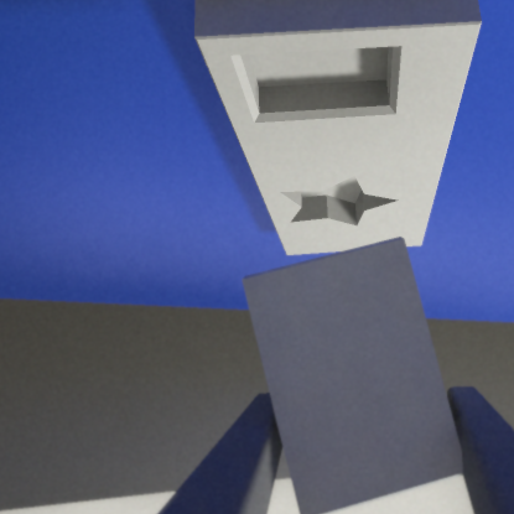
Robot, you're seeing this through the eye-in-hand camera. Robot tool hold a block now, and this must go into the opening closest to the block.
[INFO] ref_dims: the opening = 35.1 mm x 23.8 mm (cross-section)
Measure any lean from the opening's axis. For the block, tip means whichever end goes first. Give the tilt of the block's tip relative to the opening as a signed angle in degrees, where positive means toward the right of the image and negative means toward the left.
-11°
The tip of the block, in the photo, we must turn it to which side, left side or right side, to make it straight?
right
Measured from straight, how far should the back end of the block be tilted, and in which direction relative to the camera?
12°, toward the camera
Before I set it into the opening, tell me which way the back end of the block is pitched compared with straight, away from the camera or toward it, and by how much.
Away from the camera by 12°
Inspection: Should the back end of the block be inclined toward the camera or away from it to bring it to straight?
The back end should be inclined 12° toward the camera.
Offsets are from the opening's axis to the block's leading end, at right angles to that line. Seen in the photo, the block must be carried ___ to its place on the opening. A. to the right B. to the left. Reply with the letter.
A
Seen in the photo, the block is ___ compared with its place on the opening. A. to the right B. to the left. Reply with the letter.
B
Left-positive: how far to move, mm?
-2 mm
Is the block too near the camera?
Yes
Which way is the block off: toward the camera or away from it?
Toward the camera, 4 mm.
